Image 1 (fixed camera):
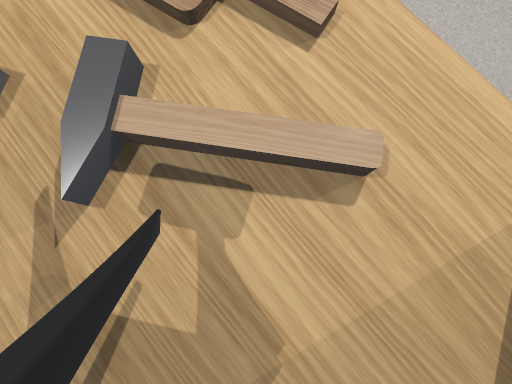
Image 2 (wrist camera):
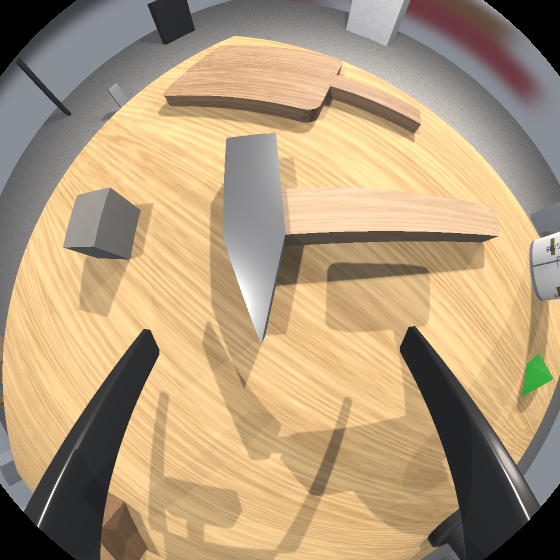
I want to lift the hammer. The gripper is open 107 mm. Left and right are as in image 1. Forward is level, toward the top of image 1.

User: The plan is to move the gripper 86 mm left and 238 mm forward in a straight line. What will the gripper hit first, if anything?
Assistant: The plastic cube
